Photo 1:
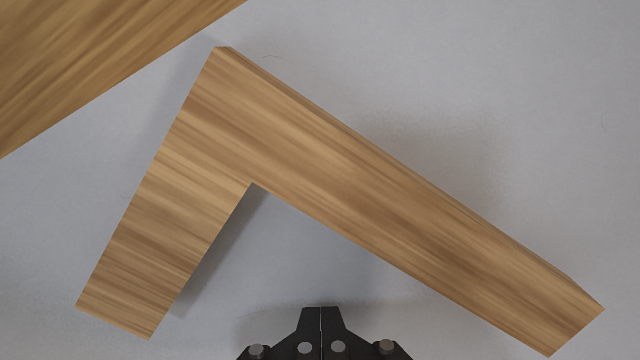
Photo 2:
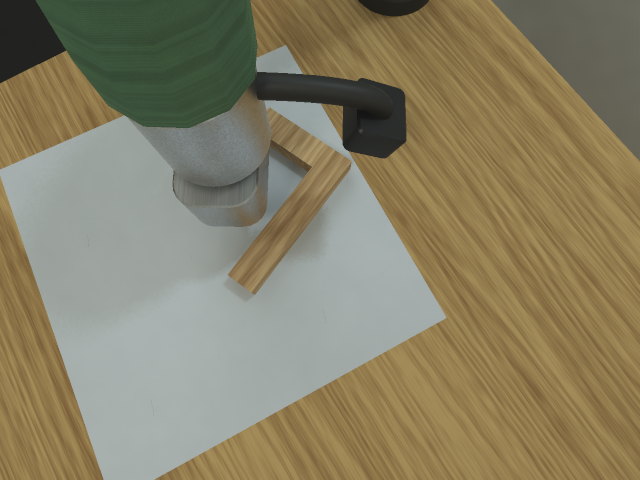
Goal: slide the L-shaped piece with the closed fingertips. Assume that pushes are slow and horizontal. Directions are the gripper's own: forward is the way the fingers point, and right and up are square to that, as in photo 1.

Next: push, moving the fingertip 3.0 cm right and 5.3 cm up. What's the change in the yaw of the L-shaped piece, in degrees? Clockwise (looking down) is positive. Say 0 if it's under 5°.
-26
